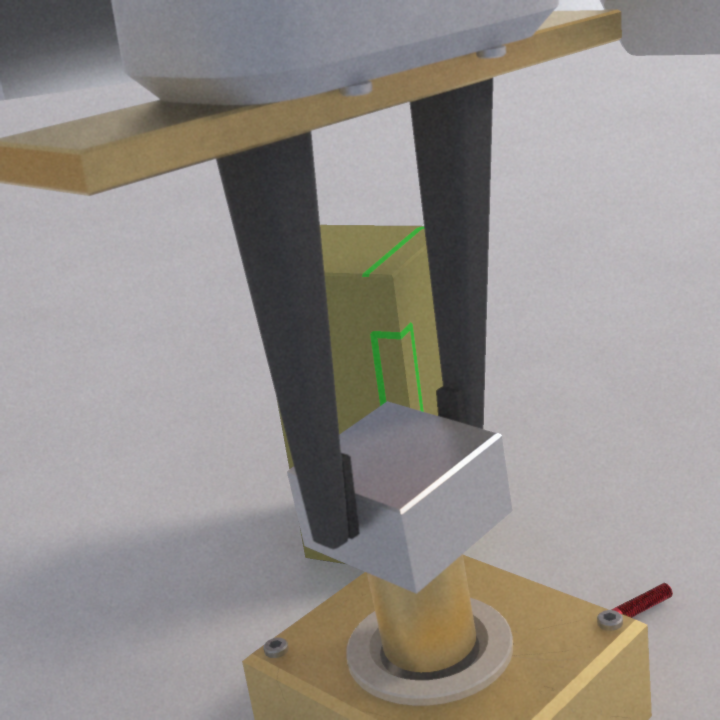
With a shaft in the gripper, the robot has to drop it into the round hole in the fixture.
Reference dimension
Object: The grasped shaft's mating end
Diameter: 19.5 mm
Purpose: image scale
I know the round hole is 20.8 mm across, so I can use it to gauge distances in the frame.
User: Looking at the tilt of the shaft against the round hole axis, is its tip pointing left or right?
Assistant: right

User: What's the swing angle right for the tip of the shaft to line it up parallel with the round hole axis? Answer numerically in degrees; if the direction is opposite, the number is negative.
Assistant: -2

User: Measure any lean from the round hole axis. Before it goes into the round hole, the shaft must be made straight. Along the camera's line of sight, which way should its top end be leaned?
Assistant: Away from the camera

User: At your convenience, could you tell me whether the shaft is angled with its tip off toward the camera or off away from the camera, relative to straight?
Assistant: Away

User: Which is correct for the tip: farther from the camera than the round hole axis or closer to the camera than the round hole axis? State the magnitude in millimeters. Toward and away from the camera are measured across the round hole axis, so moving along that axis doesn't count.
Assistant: 0.5 mm closer

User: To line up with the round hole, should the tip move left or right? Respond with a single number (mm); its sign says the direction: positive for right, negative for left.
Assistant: -0.2

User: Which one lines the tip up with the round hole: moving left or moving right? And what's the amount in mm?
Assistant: 0.2 mm left
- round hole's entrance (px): (428, 641)
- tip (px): (429, 639)
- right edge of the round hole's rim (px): (478, 634)
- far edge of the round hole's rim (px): (424, 611)
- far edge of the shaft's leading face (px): (425, 609)
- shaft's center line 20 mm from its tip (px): (414, 561)
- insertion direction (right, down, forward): [0.13, 0.91, 0.40]
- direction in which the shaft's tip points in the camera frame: [0.17, 0.88, 0.44]
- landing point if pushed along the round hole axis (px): (429, 642)
